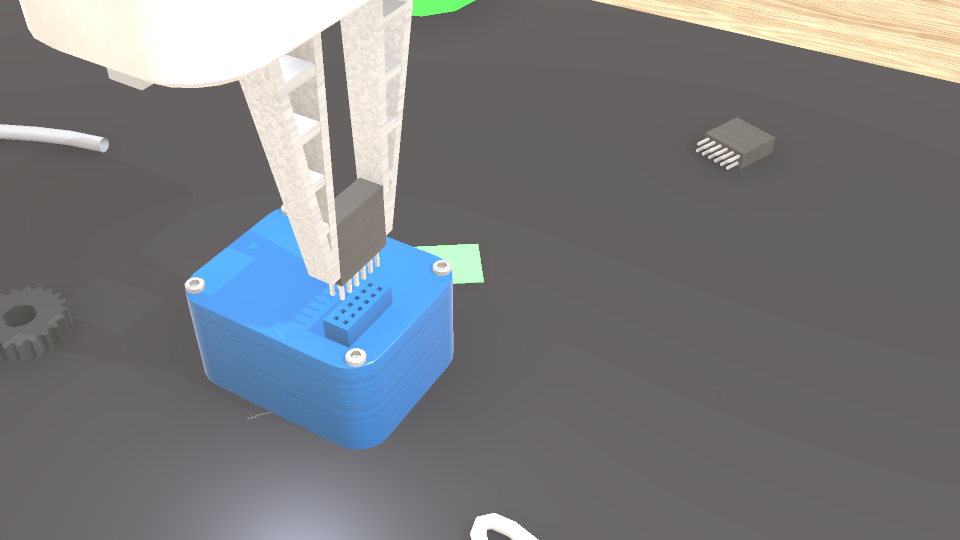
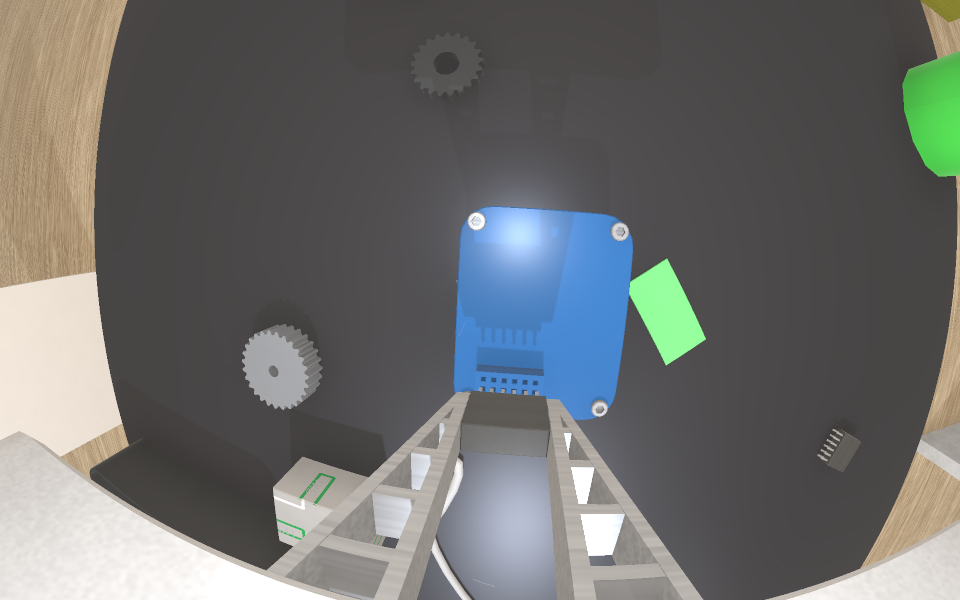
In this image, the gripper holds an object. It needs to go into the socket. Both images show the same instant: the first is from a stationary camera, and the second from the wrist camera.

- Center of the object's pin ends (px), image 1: (355,279)
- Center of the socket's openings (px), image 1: (357,302)
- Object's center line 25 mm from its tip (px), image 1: (349,211)
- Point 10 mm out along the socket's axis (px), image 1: (355,277)
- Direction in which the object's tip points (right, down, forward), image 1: [-0.01, 0.77, 0.64]
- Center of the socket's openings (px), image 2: (509,386)
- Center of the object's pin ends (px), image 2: (508,396)
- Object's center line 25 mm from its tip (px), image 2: (505,433)
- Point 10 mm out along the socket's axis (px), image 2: (508,397)
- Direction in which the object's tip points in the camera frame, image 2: [0.10, -0.16, 0.98]
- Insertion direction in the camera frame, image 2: [0.10, -0.16, 0.98]
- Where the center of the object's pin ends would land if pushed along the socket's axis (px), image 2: (509,385)
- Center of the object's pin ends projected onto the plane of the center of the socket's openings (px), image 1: (357,302)
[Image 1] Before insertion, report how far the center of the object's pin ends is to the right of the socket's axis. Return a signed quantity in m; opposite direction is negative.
-0.0001
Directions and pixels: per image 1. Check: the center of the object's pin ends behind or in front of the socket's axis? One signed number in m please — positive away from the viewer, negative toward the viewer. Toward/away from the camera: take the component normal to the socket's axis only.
0.0001
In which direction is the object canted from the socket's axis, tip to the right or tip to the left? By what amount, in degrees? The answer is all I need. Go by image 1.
0°
